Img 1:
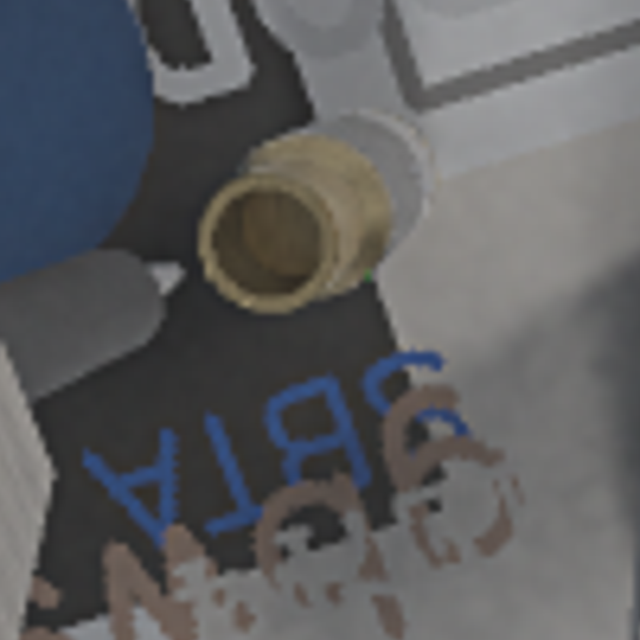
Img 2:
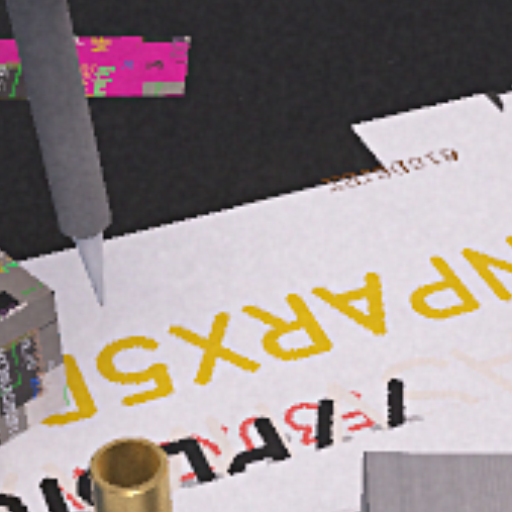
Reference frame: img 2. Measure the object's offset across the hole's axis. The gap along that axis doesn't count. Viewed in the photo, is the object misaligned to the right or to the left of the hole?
Left
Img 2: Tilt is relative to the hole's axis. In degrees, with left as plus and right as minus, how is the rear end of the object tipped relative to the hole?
+5°
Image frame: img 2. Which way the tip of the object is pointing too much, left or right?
It points too much to the right.
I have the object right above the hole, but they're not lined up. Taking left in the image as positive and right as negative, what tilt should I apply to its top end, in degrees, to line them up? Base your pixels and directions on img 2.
-5°
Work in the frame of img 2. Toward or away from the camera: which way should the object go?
Toward the camera
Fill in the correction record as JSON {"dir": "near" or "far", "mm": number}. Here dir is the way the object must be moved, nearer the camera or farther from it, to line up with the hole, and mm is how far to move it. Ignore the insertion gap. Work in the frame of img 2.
{"dir": "near", "mm": 2.0}
